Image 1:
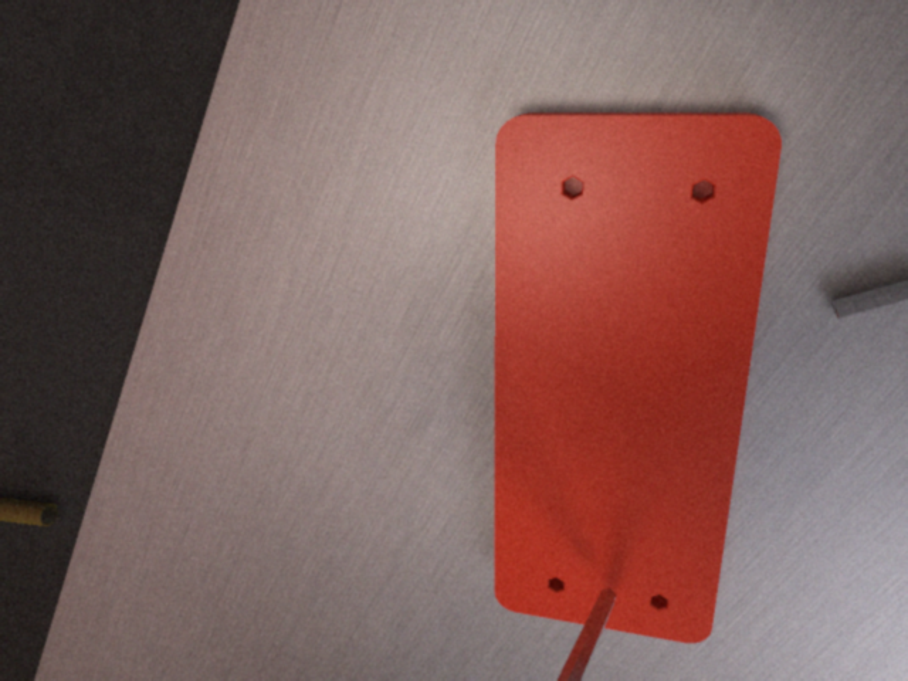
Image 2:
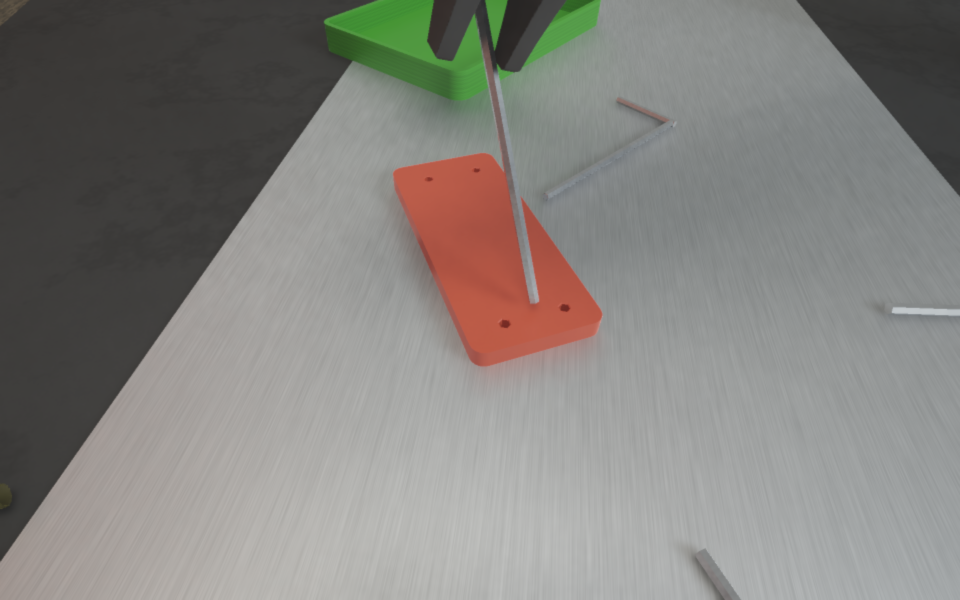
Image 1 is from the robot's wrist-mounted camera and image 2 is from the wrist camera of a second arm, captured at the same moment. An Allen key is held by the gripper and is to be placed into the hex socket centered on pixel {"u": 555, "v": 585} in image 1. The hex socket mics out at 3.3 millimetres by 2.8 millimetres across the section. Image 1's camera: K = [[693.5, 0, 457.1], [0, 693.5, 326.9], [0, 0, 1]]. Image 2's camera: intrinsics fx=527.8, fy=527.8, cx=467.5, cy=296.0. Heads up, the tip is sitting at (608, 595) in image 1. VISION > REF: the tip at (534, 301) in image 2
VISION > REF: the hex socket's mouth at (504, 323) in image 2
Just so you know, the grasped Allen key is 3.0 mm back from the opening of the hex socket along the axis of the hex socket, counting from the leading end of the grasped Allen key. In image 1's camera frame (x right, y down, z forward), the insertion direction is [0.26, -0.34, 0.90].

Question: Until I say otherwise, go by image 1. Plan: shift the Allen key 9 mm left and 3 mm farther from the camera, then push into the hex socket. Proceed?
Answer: Not yet. Swing the Allen key's rear end 7 degrees right and 24 degrees farther from the camera, pivoting on its tip. Turn it 7 degrees counterclockwise, as seen from its rear end. Then make that move, and guide it straight in.
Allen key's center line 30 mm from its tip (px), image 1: (579, 659)
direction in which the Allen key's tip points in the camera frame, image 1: [0.33, 0.08, 0.94]
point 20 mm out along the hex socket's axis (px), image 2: (509, 270)
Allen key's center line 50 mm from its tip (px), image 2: (499, 116)
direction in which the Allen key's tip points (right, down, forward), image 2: [0.21, 0.88, 0.42]
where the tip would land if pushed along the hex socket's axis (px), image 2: (532, 309)
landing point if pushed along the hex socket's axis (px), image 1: (609, 584)
